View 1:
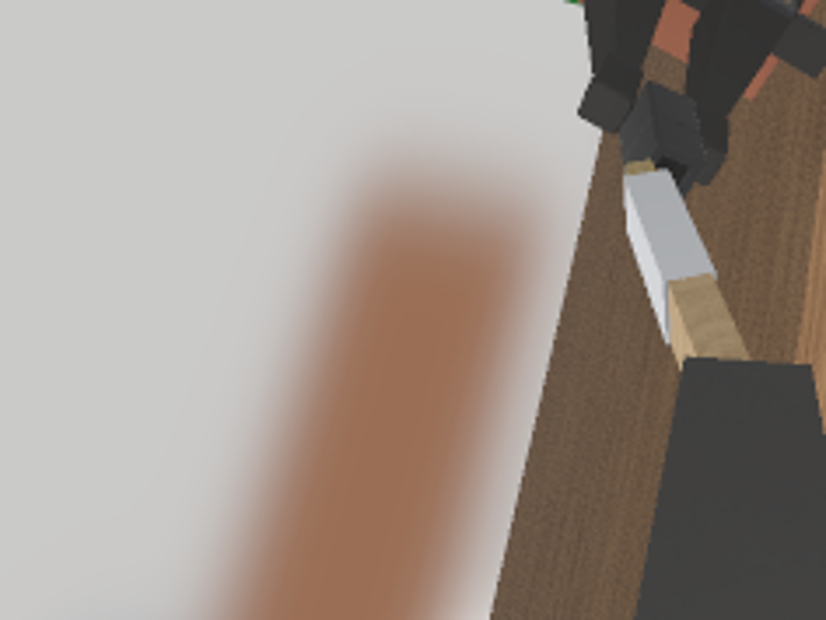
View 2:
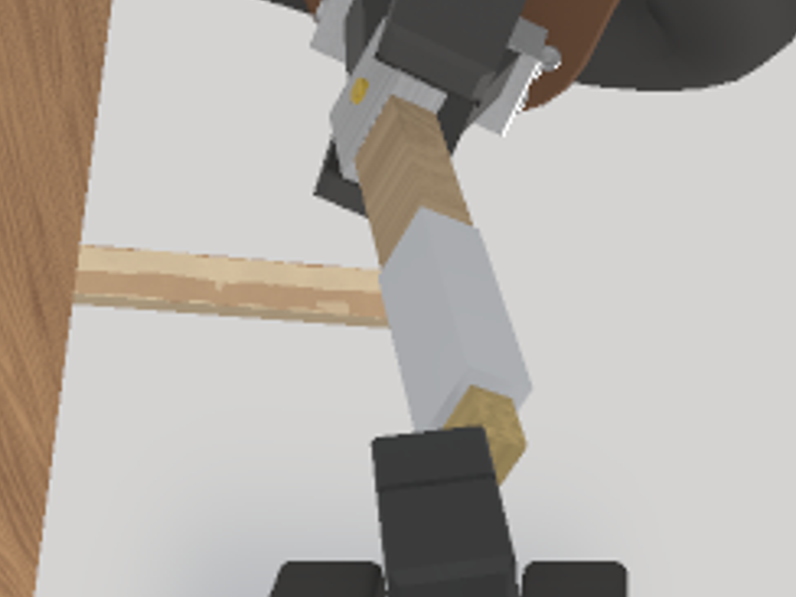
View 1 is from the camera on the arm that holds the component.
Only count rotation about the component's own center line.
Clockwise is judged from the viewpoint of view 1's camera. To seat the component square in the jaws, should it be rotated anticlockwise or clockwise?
Clockwise
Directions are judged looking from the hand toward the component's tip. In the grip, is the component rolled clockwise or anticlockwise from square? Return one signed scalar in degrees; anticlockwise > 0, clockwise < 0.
6
